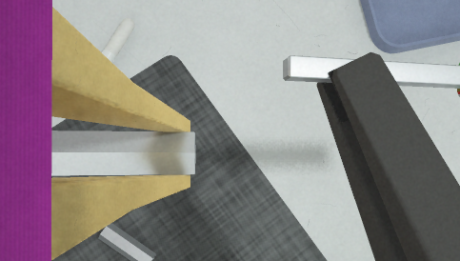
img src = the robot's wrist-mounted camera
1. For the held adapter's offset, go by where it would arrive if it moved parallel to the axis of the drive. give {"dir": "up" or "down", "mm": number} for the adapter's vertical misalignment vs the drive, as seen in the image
{"dir": "down", "mm": 25.2}
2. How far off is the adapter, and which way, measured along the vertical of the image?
25.2 mm toward the bottom
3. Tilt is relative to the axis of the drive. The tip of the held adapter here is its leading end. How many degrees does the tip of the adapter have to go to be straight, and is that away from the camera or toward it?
4.1°, away from the camera
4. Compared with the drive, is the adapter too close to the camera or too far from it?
Too far
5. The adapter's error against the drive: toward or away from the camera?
Away
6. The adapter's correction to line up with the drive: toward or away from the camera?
Toward
